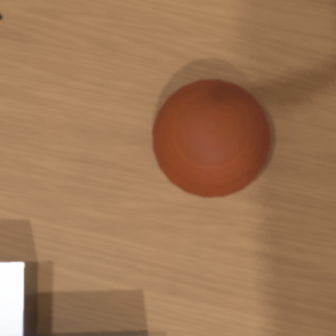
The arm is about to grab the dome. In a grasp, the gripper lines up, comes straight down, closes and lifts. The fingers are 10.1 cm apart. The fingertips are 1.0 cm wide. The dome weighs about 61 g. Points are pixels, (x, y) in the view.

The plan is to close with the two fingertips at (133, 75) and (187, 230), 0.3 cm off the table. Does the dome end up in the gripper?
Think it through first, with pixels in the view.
Way in: clear.
The fingers overlap it by 2.0 cm from their tips.
They only catch its edge, so the first finger pushes it aside.
Answer: No
